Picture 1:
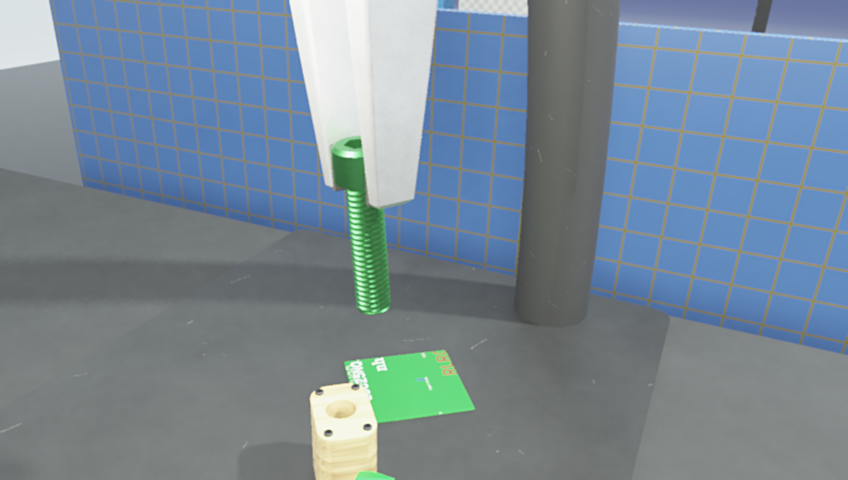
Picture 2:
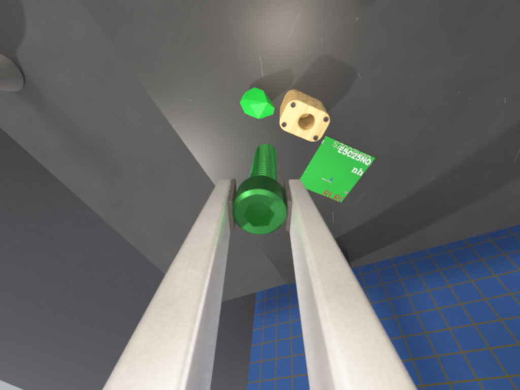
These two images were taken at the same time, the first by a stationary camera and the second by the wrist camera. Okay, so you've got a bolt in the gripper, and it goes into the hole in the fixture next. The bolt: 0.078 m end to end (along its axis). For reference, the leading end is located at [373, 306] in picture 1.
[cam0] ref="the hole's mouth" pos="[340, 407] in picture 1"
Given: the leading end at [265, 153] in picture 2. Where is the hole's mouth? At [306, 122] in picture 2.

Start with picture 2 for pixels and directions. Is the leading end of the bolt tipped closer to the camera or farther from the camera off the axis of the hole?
Farther

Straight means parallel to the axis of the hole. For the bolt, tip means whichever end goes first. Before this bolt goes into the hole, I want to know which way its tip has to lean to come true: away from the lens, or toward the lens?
Toward the lens

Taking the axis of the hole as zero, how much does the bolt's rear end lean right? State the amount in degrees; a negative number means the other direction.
1

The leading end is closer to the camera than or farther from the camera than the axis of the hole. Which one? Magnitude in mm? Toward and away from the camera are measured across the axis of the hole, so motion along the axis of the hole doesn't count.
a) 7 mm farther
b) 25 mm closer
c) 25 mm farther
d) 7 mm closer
d

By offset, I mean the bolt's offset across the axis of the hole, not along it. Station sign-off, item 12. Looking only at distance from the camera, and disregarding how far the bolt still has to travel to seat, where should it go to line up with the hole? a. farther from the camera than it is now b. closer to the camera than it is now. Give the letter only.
a
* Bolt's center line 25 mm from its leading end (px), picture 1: [369, 258]
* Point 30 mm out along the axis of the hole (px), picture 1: [339, 362]
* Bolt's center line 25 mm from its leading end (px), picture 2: [264, 167]
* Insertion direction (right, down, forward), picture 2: [0.07, -0.56, 0.83]
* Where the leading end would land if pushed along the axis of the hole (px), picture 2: [270, 118]
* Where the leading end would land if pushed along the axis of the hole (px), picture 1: [373, 446]

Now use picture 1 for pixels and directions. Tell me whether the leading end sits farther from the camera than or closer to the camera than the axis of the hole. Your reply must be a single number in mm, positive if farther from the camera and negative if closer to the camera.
-32

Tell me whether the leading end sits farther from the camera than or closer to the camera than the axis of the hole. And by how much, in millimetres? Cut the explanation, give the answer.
32 mm closer

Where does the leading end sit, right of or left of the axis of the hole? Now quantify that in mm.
17 mm right
